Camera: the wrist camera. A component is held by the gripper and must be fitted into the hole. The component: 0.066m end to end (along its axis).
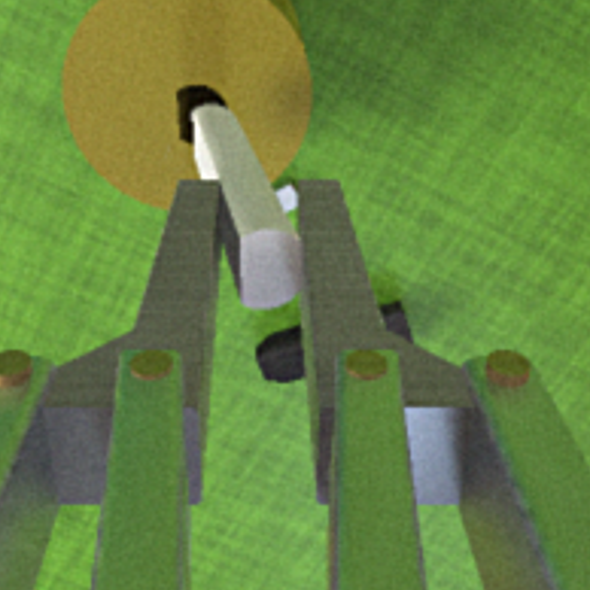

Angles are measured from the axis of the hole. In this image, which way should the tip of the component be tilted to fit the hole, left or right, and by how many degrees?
Right, 9.5 degrees
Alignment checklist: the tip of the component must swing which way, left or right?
right
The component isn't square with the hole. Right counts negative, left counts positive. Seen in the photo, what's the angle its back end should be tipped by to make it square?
9.5°
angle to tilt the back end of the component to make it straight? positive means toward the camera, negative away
-2.8°
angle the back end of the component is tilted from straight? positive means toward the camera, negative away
+2.8°
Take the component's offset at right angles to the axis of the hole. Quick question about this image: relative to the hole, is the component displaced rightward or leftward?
It's displaced rightward.
